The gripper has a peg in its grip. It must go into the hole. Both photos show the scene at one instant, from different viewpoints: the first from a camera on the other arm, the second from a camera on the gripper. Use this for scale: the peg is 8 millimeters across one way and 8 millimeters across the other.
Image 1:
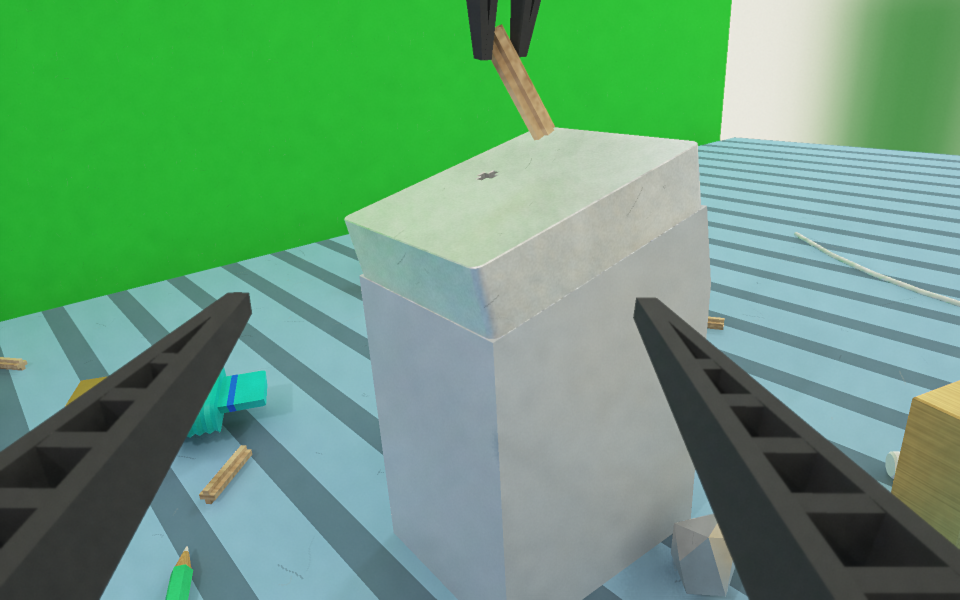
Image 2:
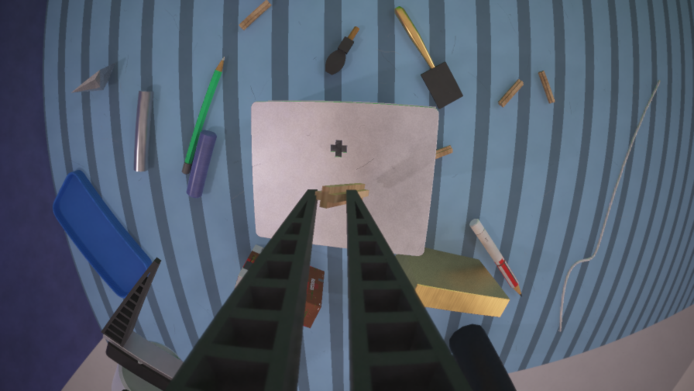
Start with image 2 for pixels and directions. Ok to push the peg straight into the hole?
No. Tilt the peg's rear end 13° right and 11° down in the image, pivoting on its tip. Turn it 4° counterclockwise, as seen from its rear end. Move the peg 13.6 mm left and 18.7 mm up in the image. Then slide it straight in.
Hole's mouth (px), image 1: (487, 175)
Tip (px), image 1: (544, 133)
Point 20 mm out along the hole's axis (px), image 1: (475, 120)
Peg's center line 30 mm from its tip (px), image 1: (502, 53)
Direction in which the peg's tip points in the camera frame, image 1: [0.50, 0.75, 0.43]
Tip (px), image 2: (361, 191)
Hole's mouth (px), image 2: (338, 148)
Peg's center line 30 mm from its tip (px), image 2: (333, 195)
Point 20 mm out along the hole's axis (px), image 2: (328, 154)
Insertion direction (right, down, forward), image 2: [0.19, -0.28, 0.94]
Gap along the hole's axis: 12.0 mm
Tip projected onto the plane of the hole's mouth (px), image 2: (364, 185)
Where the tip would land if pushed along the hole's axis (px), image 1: (550, 166)
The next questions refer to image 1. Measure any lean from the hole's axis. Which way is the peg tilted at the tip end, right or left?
Right
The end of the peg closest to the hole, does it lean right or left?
It leans right.
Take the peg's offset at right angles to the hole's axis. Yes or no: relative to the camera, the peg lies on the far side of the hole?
No
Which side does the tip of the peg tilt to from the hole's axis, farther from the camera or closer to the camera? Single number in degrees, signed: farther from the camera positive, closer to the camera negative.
0
